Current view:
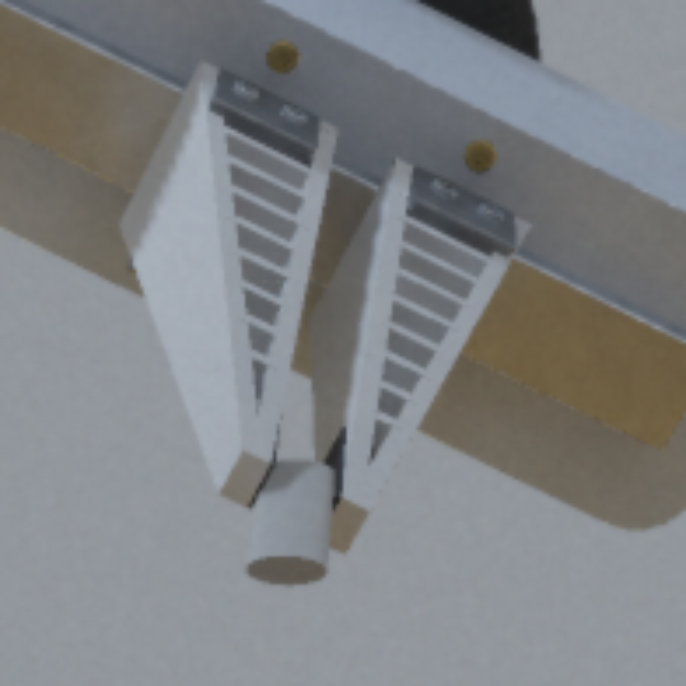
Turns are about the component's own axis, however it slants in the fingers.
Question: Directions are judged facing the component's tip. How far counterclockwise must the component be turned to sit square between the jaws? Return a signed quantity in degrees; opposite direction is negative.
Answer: -26
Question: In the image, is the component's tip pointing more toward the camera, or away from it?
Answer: toward
